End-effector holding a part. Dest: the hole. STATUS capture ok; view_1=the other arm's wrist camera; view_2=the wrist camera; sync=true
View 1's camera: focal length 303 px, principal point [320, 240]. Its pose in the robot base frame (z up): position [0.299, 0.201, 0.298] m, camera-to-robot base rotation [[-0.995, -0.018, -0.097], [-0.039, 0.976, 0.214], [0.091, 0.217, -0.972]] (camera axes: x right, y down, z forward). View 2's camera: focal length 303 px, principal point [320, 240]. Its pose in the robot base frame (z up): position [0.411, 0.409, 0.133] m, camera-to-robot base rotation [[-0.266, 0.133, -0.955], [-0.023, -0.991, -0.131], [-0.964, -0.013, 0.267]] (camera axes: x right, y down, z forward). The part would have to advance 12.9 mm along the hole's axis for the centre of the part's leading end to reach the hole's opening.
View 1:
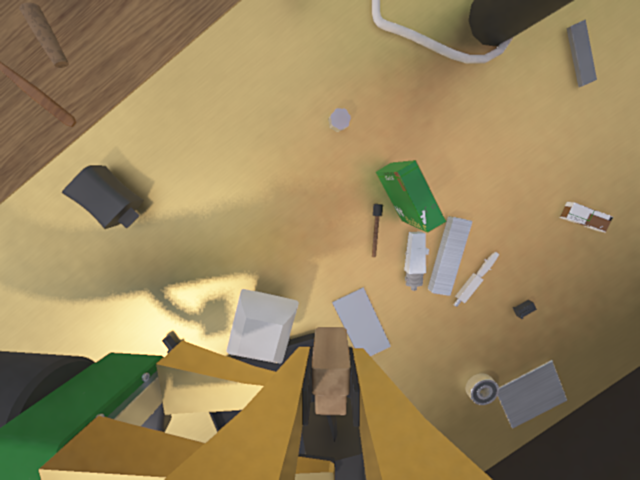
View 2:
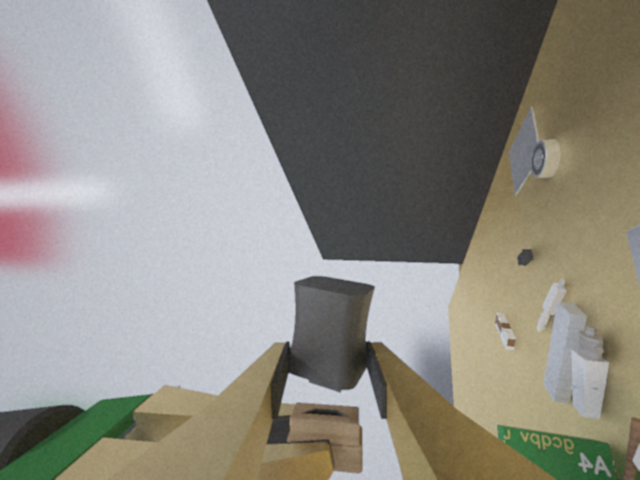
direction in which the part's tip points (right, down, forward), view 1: [-0.04, -0.95, -0.32]
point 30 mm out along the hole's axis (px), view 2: [324, 353]
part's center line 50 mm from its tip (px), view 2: [335, 287]
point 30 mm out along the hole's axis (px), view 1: [330, 439]
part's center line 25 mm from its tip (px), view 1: [333, 447]
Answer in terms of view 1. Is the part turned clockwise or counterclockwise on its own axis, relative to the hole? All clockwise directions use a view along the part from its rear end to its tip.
clockwise
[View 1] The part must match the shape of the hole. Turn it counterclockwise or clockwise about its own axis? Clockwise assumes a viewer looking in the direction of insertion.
counterclockwise
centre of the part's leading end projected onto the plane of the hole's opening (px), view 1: [331, 389]
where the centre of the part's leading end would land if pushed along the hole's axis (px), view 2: [325, 411]
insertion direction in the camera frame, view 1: [0.00, -0.98, -0.21]
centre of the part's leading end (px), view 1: [331, 411]
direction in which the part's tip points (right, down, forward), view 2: [-0.10, 0.99, 0.07]
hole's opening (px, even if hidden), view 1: [330, 389]
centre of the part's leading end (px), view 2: [325, 386]
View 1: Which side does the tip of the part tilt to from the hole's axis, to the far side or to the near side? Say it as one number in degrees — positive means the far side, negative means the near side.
-6.4
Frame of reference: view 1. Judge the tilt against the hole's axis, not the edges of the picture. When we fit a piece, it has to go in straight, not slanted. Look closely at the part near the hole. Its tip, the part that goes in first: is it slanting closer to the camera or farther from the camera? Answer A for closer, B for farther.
A
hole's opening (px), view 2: [325, 412]
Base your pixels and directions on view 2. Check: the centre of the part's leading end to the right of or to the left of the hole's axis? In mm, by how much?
right, 0.1 mm
